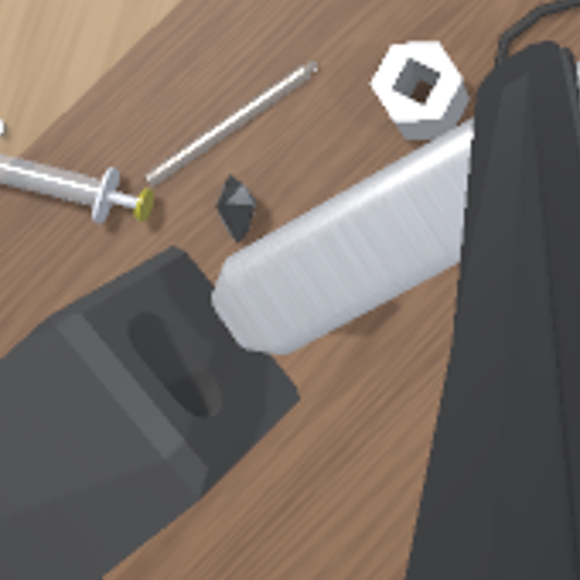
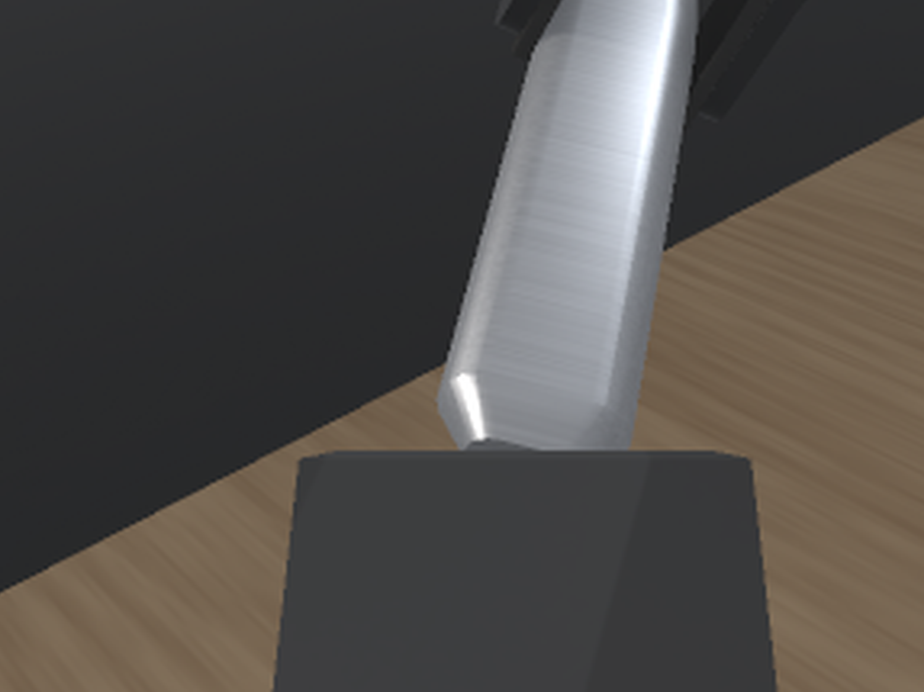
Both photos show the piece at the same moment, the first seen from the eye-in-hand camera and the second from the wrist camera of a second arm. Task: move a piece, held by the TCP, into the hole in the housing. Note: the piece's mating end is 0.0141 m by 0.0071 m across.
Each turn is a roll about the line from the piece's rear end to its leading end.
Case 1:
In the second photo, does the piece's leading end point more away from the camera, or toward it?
Toward
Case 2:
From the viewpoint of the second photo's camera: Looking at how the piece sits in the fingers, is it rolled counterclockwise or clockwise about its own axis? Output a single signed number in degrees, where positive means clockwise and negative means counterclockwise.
-14
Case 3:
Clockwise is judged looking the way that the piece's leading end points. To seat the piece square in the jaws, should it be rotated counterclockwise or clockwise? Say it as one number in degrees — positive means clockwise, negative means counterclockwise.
-14
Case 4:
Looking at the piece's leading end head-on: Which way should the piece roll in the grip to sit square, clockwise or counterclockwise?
Clockwise
